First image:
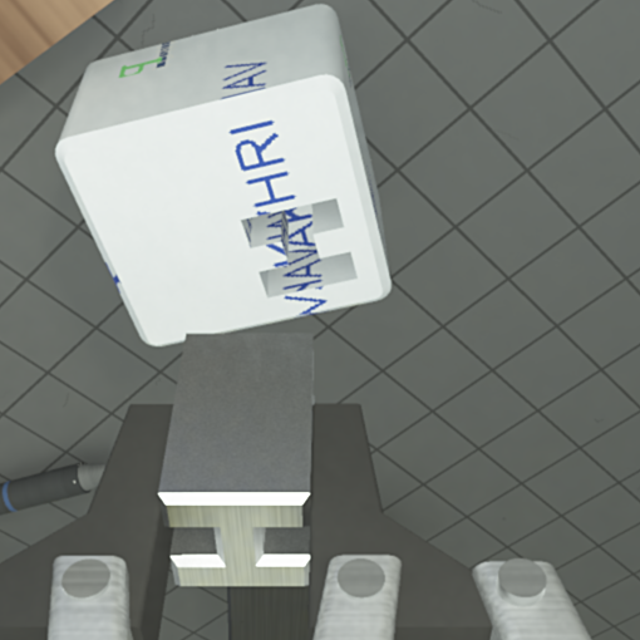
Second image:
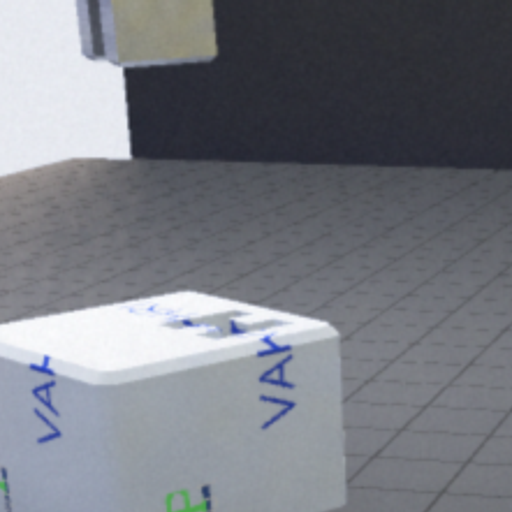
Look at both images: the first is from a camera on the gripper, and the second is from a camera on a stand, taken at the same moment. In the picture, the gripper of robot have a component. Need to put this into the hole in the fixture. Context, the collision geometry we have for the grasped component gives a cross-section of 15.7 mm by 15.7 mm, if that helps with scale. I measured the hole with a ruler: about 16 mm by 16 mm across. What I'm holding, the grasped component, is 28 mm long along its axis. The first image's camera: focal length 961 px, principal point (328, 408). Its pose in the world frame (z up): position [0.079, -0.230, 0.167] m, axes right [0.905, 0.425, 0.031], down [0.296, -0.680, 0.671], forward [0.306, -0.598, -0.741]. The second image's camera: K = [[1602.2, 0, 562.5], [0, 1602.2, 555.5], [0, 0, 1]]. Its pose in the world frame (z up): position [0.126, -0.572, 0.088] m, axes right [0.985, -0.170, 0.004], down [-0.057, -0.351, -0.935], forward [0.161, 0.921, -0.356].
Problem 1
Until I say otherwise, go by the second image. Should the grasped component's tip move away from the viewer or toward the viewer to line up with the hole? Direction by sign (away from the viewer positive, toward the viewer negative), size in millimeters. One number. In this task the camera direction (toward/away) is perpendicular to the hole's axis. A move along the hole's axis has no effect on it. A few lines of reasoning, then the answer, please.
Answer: The second image: leading end at (149, 60), hole at (225, 323)
The first image: leading end at (253, 376), hole at (300, 249)
Let g be the gap along the axis, d the offset away from the second image's camera, and s the offset to the right in the second image
s ≈ -8.6 mm
In the second image it looks 40.7 mm out along the axis: 0.98 g + 0.21 d = 40.7
In the first image it looks 16.1 mm out along the axis: 0.54 g - 0.78 d + 0.31 s = 16.1
Solving: g = 40.7 mm, d = 4.1 mm
Answer: -4.1
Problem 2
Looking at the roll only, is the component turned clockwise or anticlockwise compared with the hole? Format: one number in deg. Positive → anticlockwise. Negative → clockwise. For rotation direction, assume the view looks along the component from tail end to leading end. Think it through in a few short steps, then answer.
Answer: Across its leading end, its midline runs from (105, 63) to (191, 57)
Matched to the hole, that would run from (110, 64) to (186, 56)
So it's rolled about 13° clockwise
Answer: -13
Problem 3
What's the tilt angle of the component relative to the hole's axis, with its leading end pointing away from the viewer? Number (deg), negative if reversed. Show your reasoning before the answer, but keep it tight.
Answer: If it were straight, the component would be seen about 86° from end-on
It's seen about 85° from end-on
Its tail end leans 86 - 85 = 1° toward the viewer, so its leading end points away from the viewer
Answer: 1
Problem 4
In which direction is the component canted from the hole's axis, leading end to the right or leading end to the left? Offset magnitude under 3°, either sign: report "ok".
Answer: ok
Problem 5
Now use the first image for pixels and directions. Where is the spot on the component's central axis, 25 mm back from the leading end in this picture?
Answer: (240, 526)
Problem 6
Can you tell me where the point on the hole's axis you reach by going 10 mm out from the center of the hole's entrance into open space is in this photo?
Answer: (301, 284)
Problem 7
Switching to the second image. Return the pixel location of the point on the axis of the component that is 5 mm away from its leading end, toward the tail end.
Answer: (145, 26)
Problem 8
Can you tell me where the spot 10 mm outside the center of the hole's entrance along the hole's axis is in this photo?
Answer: (221, 262)
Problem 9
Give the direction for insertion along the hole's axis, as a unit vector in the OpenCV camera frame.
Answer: [0.00, 0.93, 0.36]
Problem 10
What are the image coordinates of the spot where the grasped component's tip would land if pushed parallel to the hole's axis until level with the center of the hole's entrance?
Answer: (171, 320)
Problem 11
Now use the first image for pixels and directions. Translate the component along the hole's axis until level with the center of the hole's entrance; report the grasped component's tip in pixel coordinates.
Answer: (260, 212)
